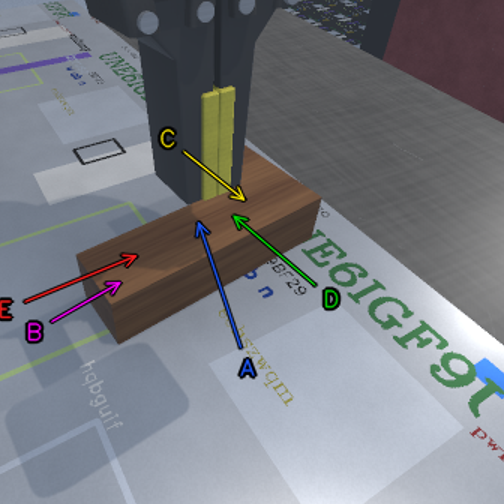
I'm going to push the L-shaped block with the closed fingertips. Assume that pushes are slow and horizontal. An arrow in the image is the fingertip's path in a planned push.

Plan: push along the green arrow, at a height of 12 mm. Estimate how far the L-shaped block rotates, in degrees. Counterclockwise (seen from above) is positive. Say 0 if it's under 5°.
27
